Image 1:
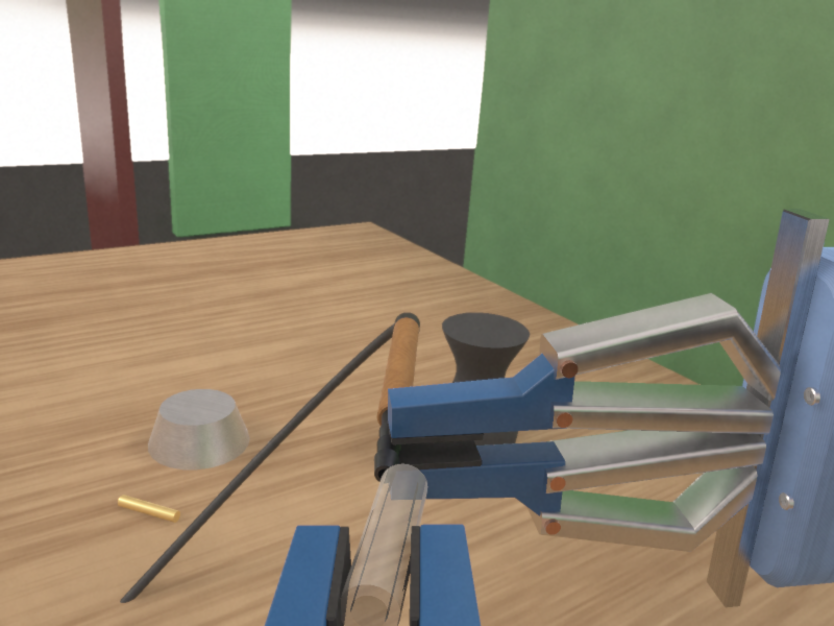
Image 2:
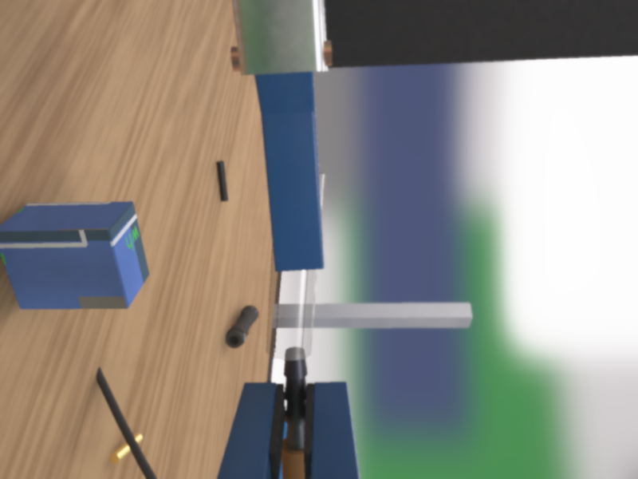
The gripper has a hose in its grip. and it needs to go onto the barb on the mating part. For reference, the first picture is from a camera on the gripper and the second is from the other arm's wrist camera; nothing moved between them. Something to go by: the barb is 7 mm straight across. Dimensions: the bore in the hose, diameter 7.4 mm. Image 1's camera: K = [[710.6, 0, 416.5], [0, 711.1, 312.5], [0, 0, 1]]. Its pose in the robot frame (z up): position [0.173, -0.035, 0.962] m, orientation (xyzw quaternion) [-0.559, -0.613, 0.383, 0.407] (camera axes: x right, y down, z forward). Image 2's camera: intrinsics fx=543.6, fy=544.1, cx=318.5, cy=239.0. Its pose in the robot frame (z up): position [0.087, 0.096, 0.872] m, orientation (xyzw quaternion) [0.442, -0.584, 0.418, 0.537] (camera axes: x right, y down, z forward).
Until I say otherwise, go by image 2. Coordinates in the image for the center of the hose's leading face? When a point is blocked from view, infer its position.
(288, 352)
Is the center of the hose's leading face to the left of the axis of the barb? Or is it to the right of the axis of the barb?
Left
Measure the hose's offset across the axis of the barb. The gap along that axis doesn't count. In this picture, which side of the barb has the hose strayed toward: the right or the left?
It has strayed toward the left.
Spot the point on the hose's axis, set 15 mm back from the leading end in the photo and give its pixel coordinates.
(292, 298)
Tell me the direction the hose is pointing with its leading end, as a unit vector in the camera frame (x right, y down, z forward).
[-0.07, 0.98, 0.18]
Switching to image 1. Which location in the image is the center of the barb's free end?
(384, 474)
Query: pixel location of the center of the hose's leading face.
(404, 484)
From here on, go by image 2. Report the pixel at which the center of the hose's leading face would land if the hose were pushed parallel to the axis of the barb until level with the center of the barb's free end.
(288, 359)
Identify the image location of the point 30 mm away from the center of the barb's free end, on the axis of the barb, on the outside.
(291, 248)
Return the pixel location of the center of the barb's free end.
(294, 351)
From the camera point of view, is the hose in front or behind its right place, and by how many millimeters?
In front, 5.1 mm
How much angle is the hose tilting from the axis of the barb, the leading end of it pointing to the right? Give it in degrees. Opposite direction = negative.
-5
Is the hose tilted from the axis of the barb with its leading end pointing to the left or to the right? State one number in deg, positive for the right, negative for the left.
-5
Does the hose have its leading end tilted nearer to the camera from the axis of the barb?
Yes
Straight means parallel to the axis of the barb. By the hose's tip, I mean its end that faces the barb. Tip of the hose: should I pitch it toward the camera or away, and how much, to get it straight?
Away, 4°
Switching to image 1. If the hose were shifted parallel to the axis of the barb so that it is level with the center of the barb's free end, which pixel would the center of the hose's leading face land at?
(404, 479)
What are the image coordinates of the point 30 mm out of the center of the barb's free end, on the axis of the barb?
(373, 552)
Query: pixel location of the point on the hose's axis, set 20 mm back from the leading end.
(392, 528)
